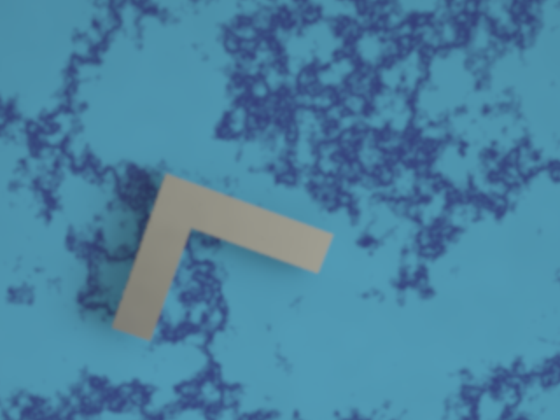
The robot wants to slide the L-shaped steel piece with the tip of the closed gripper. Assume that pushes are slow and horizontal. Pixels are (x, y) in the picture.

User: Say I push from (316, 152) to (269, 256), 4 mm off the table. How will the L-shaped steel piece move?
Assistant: It slides, and turns clockwise by about 25° (seen from above).
